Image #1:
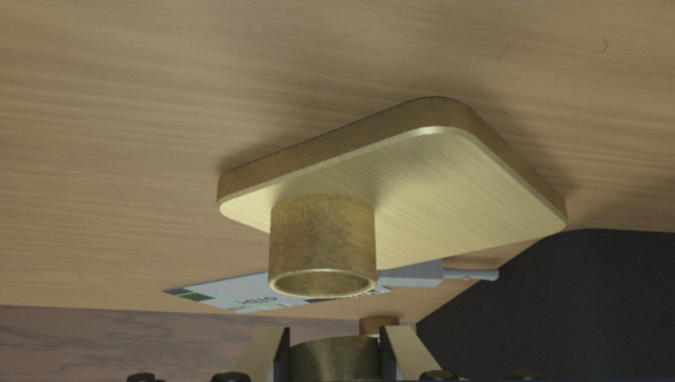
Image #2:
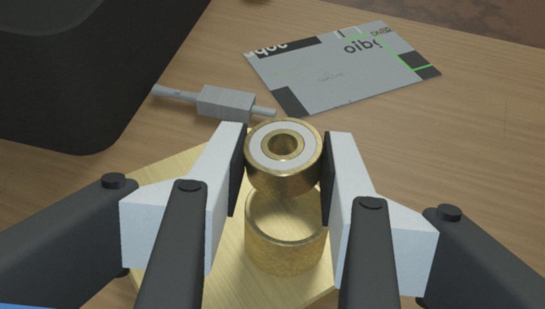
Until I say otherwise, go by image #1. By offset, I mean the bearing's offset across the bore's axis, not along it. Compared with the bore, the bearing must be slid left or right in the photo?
Left
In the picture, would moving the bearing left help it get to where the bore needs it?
Yes
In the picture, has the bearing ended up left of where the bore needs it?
No
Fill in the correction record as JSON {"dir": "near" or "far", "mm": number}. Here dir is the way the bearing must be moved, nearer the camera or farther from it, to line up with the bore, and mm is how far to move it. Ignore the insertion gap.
{"dir": "near", "mm": 3.8}
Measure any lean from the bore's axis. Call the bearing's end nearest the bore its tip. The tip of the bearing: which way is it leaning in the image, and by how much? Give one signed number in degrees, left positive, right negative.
6°
